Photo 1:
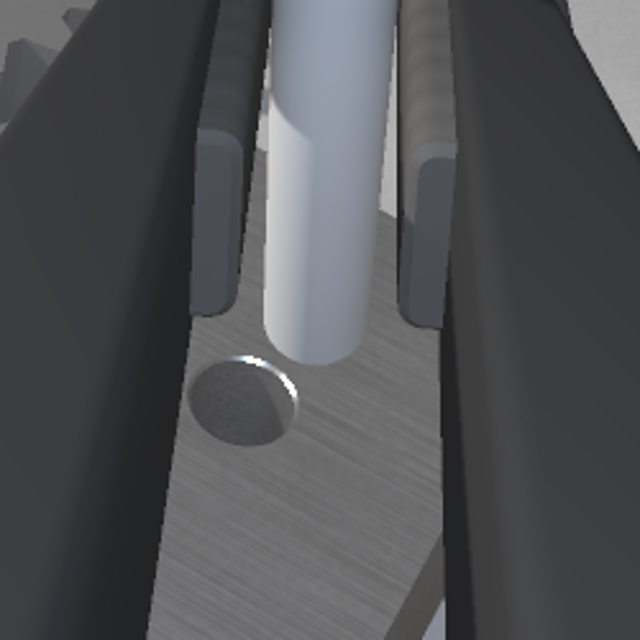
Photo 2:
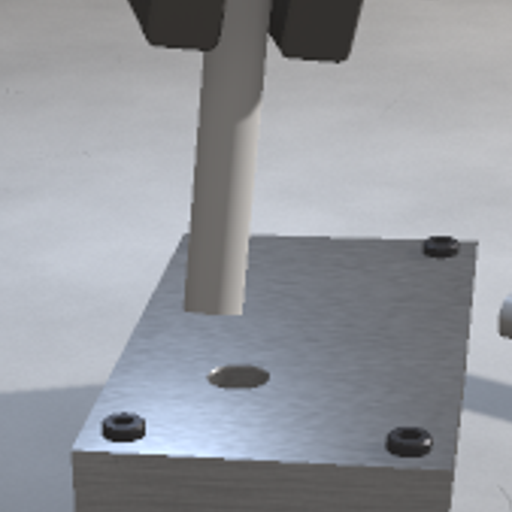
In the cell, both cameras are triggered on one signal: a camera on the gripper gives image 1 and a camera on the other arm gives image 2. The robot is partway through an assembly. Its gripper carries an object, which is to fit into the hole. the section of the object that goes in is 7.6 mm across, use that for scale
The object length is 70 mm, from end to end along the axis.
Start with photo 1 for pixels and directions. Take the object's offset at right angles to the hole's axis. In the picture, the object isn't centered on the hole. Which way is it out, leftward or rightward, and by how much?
Rightward, 3.5 mm
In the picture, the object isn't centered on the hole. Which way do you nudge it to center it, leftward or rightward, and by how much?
Leftward, 3.5 mm
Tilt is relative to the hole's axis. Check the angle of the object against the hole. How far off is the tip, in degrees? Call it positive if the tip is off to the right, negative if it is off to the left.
+7.0°
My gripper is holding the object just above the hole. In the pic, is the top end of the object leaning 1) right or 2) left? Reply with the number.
2
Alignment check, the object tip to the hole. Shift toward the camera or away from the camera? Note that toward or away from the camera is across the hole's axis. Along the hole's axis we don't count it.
toward
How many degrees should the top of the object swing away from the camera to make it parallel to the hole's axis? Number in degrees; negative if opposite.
14.8
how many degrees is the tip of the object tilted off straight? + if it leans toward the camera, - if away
-14.8°
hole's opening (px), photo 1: (243, 400)
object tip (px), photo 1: (316, 316)
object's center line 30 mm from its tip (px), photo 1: (332, 54)
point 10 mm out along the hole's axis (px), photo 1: (269, 301)
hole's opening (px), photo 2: (238, 377)
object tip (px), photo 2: (212, 312)
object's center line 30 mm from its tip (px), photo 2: (234, 53)
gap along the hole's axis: 9.2 mm
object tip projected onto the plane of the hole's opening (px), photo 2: (212, 380)
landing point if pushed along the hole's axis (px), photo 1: (290, 405)
